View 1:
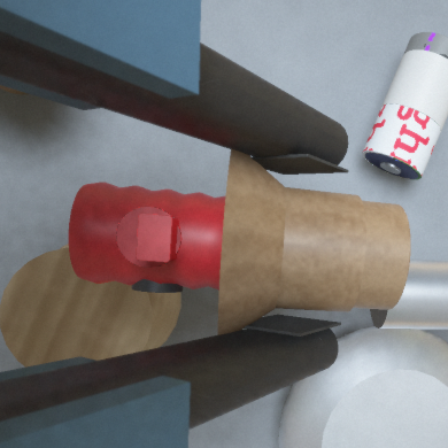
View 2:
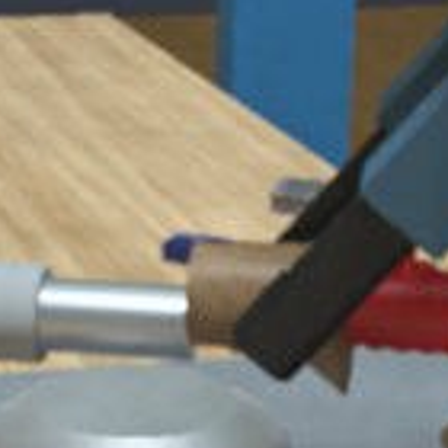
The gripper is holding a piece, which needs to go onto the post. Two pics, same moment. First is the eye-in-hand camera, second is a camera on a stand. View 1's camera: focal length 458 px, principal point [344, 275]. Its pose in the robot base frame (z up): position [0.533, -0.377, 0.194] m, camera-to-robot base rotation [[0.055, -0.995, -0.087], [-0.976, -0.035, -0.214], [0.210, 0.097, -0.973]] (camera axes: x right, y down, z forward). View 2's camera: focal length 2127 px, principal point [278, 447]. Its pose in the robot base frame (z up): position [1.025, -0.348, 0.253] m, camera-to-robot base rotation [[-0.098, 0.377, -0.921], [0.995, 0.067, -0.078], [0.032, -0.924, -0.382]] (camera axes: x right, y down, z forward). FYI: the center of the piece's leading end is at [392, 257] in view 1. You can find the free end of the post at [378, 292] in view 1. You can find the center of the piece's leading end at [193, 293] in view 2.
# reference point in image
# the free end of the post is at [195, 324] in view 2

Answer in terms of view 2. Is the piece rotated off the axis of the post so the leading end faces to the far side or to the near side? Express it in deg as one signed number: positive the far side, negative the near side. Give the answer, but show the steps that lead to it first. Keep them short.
If it were straight, the piece would be seen about 83° from end-on
It's seen about 81° from end-on
Its tail end leans 83 - 81 = 2° to the near side, so its leading end points to the far side
Answer: 2

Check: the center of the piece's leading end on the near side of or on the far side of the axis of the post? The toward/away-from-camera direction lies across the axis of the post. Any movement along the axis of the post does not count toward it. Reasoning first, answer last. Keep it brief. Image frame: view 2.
View 2: leading end at [193, 293], post at [195, 324]
View 1: leading end at [392, 257], post at [378, 292]
Let g be the gap along the axis, d the offset away from view 2's camera, and s the offset downward in view 2
s ≈ -7.6 mm
In view 2 it looks -1.0 mm out along the axis: 0.99 g + 0.12 d = -1.0
In view 1 it looks -8.8 mm across the axis (down is positive): 0.9 d - 0.44 s = -8.8
Solving: g = 0.6 mm, d = -13.5 mm
Answer: near side

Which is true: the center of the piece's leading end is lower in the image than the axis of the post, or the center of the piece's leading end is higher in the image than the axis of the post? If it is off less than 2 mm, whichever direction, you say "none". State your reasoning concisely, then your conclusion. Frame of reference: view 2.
Leading end at [193, 293], post at [195, 324]
Gap along the axis ≈ 0.6 mm
Pushed straight on, it lands at [191, 293]
Its miss has a component of 30.2 px toward the top of the picture
Scale that way ≈ 3.99 px/mm
Offset = 30.2 / 3.99 = 7.6 mm
Answer: higher

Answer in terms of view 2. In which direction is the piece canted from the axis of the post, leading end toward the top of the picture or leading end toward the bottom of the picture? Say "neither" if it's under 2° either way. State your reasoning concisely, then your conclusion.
Leading end at [193, 293]
50 mm back along its center line: [394, 308]
If it were straight, that would be at [395, 306]
The difference has a component of 2.3 px toward the bottom of the picture
At about 4.08 px/mm, that's 2.3 / 4.08 = 0.6 mm
Its tail end leans asin(0.6 / 50) = 1° that way, so its leading end points toward the top of the picture
Answer: neither
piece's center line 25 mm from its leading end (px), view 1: [290, 248]
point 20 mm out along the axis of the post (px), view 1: [305, 290]
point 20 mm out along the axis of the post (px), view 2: [274, 329]
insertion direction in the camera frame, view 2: [-0.99, -0.07, 0.08]
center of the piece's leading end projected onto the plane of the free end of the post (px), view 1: [394, 257]

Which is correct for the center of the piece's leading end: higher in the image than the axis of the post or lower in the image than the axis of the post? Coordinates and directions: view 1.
higher

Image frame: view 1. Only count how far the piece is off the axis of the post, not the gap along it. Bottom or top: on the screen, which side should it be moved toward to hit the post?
bottom
